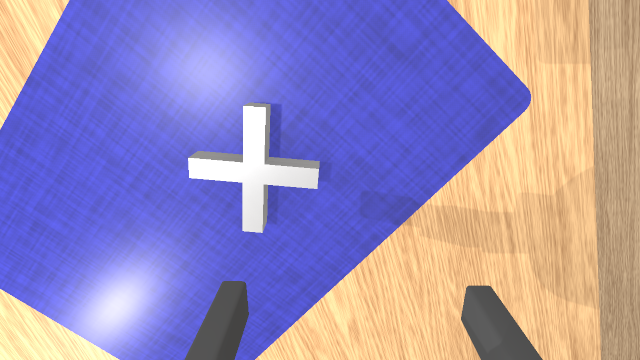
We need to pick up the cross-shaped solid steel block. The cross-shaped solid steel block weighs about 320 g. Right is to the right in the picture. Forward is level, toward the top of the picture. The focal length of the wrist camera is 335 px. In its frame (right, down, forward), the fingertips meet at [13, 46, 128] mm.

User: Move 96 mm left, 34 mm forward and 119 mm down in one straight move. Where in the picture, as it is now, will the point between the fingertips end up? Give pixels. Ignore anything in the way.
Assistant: [204, 141]

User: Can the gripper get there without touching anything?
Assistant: No

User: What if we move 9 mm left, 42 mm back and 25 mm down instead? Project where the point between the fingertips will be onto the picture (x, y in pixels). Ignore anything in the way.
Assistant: [329, 334]

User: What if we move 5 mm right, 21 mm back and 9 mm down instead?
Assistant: [363, 327]

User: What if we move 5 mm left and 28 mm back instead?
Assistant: [339, 356]
